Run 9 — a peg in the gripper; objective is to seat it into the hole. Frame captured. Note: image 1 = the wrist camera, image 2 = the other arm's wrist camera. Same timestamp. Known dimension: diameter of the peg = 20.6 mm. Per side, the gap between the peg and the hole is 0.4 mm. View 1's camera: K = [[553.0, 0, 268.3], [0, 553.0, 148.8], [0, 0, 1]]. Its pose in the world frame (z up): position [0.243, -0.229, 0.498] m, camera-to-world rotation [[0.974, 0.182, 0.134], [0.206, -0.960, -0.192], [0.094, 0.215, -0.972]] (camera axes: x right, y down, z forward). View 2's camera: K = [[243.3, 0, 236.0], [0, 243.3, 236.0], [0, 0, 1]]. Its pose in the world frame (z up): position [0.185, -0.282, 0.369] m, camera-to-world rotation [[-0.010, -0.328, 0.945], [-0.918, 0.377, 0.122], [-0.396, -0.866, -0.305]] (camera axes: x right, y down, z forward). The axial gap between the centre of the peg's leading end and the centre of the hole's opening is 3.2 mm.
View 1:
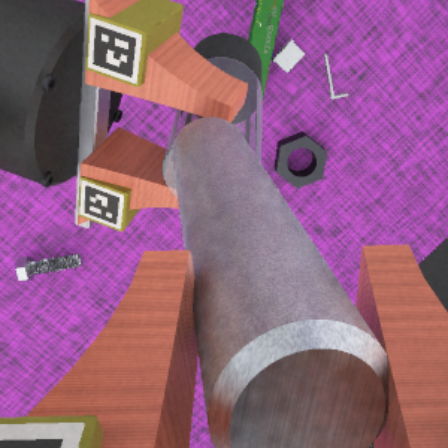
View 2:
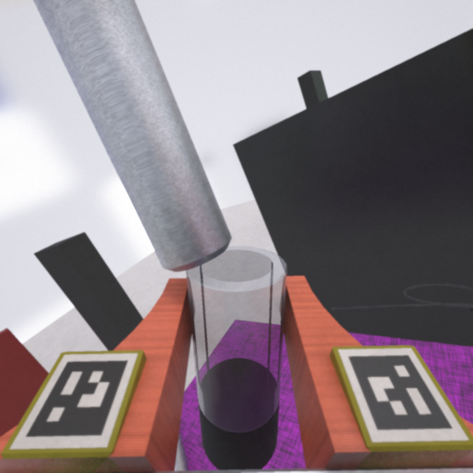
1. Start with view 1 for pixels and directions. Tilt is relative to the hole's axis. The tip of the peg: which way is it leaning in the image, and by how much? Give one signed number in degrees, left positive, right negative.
8°
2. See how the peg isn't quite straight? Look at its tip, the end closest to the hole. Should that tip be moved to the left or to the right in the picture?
Right
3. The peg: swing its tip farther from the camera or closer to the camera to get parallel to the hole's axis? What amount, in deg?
closer, 20°
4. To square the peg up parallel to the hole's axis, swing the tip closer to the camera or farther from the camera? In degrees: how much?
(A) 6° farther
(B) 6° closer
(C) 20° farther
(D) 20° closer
D
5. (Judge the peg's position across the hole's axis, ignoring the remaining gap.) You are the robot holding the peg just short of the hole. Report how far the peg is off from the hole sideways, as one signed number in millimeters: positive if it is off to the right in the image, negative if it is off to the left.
-1.7 mm
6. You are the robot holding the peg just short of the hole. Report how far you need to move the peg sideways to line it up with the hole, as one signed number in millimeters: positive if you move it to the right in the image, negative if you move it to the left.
+1.7 mm
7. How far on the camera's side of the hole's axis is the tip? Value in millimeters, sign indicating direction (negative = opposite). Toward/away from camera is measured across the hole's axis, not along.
10.2
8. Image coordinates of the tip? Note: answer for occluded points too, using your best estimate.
(209, 151)
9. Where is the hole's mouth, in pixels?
(212, 174)
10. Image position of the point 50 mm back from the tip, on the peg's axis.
(234, 219)
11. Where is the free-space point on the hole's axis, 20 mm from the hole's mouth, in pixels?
(206, 219)
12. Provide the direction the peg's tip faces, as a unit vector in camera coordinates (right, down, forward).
[-0.20, -0.26, 0.94]
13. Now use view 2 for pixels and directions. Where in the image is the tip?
(200, 257)
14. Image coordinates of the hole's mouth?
(236, 263)
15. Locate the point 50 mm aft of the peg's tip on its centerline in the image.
(117, 71)
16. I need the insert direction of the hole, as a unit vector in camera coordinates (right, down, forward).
[0.02, 0.94, 0.33]
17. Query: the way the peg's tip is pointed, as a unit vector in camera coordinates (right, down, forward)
[0.37, 0.91, 0.20]
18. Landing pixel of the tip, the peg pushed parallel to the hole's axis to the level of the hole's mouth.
(201, 267)
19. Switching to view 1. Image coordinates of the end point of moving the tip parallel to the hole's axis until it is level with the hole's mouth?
(210, 145)
